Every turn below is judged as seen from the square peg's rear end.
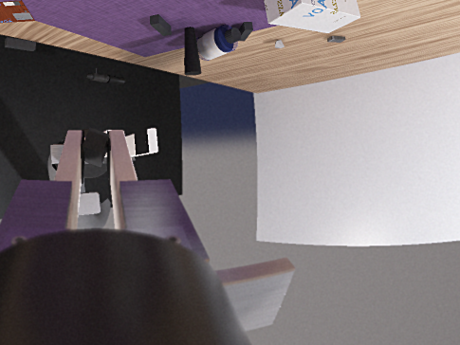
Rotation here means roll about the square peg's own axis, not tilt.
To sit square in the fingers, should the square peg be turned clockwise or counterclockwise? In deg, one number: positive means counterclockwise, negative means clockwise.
20
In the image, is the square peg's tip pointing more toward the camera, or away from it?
away
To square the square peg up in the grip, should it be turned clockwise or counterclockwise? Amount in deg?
20 deg counterclockwise
